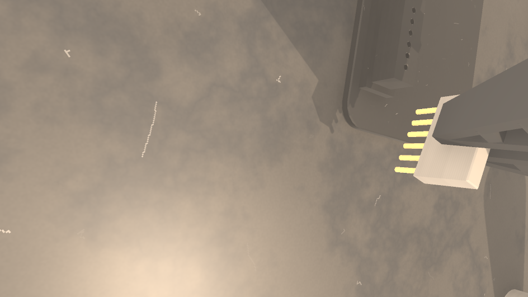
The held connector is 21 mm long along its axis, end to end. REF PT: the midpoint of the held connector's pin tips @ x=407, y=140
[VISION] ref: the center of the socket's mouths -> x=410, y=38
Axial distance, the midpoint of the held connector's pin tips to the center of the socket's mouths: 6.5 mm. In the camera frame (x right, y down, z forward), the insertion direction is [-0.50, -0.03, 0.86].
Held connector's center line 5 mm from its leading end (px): x=423, y=139
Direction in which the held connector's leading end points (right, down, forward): [-0.46, -0.02, 0.89]
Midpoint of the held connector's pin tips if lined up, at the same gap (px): x=430, y=32
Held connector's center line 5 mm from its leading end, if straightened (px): x=423, y=140
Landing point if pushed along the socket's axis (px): x=387, y=140

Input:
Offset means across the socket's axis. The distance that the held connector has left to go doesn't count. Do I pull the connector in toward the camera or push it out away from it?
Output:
Push it out away from the camera, 14.3 mm.

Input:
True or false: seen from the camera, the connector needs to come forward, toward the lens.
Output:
False

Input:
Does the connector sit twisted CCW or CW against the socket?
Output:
It sits twisted 16.8° CW.

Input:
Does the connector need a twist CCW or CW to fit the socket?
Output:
It needs a 16.8° twist CCW.

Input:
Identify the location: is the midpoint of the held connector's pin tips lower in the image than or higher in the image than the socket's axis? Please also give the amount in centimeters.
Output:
2.82 cm lower

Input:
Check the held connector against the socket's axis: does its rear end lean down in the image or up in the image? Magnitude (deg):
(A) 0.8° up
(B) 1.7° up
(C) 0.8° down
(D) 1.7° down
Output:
B

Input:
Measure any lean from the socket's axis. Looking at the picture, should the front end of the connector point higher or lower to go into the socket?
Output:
higher

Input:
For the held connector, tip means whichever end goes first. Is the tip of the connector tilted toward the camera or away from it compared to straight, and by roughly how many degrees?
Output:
Away from the camera, 2.9°

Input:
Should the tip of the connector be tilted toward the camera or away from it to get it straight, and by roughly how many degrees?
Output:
Toward the camera, 2.9°
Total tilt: 3.3°
